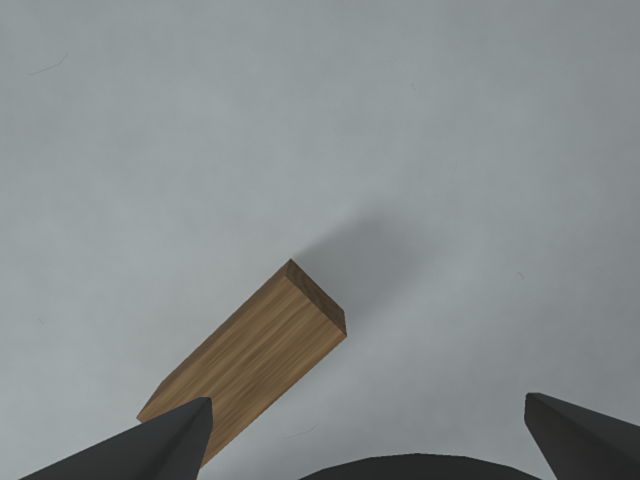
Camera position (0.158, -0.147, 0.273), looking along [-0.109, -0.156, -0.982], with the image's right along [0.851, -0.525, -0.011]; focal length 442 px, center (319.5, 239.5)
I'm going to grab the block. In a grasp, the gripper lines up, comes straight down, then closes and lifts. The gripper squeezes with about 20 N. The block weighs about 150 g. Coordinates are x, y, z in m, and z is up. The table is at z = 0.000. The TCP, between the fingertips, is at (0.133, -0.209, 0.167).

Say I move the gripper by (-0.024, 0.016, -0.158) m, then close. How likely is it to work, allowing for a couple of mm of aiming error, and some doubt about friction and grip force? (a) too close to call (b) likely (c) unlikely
c

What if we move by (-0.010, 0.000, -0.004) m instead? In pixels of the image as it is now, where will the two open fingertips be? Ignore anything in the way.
(186, 419) and (484, 415)

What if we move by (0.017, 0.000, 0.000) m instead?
(265, 380) and (583, 376)

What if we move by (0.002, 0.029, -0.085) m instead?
(226, 248) and (412, 245)

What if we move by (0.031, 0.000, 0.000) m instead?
(310, 355) and (633, 350)

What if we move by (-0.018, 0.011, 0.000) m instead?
(131, 411) and (442, 407)
